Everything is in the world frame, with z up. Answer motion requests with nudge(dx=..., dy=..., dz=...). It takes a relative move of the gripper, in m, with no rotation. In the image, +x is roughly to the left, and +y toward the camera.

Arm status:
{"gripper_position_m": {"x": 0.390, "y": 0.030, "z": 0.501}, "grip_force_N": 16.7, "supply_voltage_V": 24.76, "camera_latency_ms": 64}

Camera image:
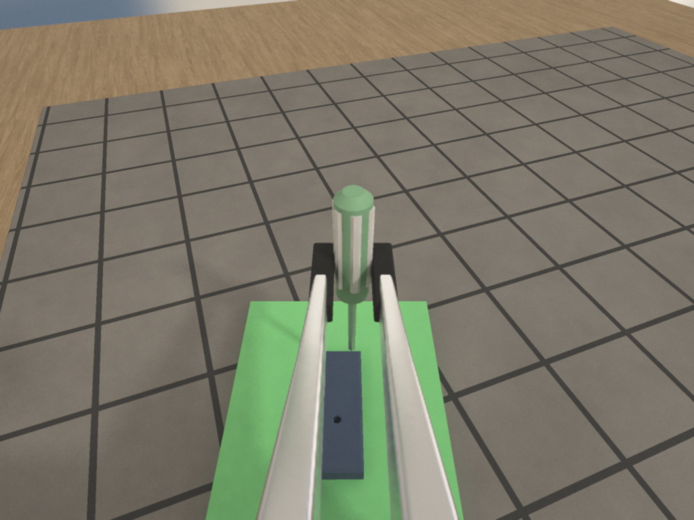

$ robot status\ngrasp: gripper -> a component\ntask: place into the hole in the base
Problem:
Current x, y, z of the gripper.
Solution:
{"x": 0.390, "y": 0.030, "z": 0.501}
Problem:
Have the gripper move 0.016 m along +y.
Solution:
nudge(dx=0.000, dy=0.016, dz=0.000)
